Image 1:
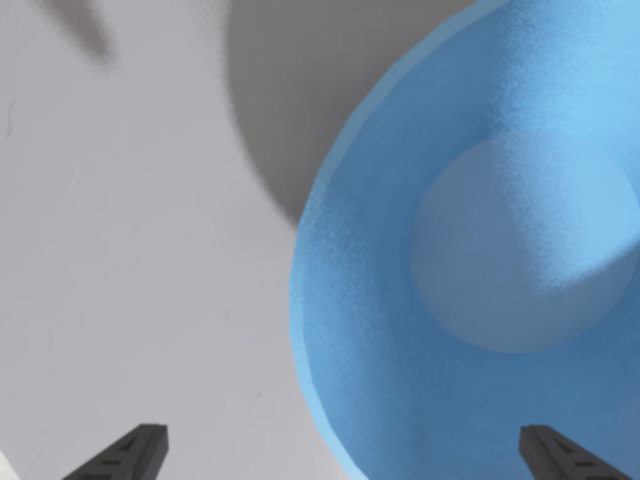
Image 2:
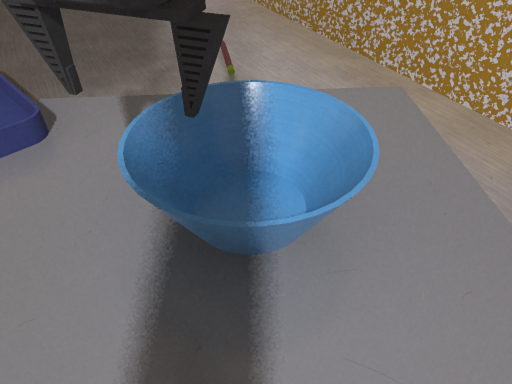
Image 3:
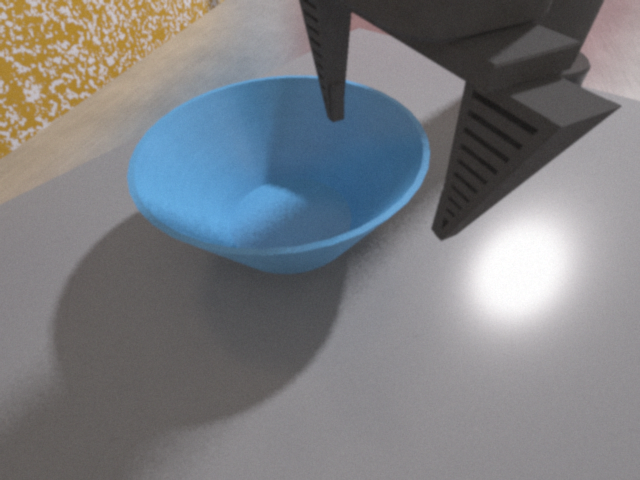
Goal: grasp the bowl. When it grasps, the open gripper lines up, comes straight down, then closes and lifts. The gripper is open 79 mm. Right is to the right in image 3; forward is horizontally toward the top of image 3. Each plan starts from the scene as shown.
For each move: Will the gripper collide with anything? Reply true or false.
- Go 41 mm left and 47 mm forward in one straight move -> false
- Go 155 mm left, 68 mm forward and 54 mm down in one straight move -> true
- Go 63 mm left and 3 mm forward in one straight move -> false
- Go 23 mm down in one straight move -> false
